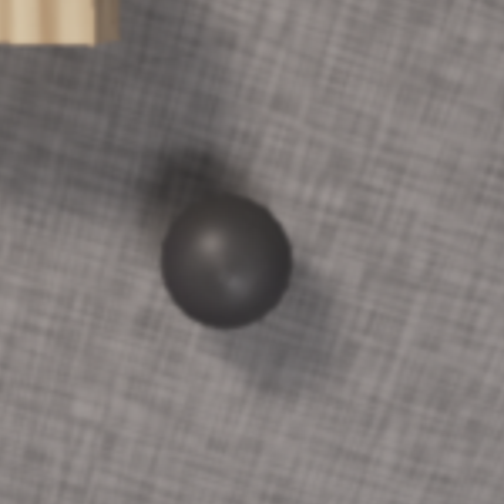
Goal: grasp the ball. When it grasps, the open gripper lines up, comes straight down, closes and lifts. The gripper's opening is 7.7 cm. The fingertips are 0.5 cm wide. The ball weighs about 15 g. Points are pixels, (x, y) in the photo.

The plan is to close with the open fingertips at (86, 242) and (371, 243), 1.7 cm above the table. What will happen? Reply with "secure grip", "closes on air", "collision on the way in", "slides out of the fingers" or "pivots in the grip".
secure grip
